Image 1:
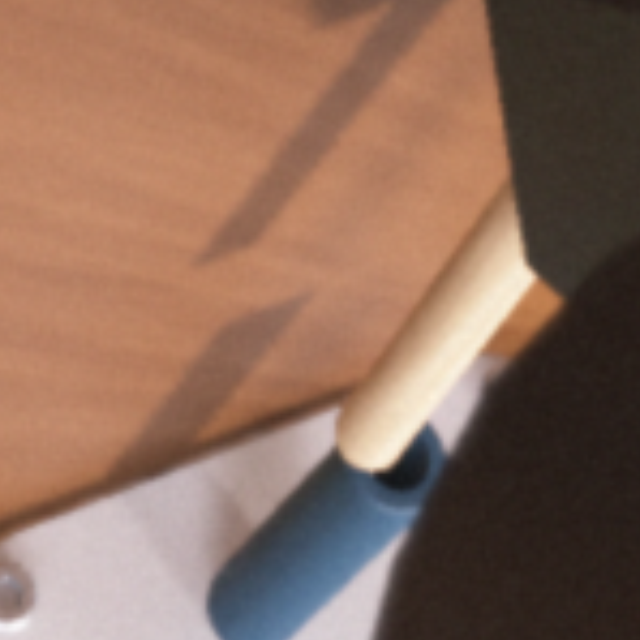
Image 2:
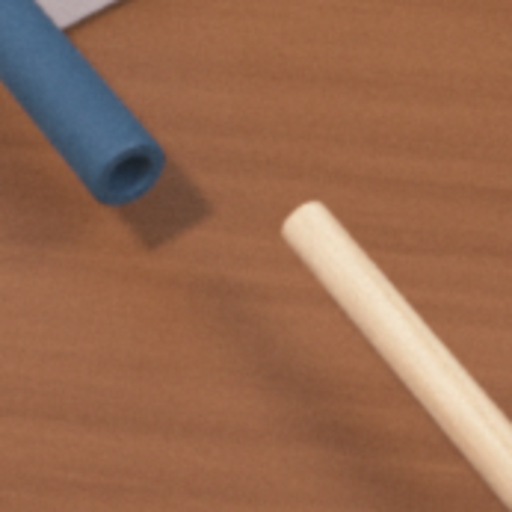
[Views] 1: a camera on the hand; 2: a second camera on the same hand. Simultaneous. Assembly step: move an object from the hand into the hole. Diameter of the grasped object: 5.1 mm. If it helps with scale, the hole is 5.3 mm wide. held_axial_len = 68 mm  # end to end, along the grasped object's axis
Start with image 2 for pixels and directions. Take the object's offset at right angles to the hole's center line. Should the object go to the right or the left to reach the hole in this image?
The left
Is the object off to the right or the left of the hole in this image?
The right
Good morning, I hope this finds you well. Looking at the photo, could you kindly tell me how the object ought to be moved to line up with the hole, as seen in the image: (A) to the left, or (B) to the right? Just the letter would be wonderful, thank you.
A
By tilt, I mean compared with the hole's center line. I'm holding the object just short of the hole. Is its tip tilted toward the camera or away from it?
Toward the camera.
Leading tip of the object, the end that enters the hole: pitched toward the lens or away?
Toward the lens
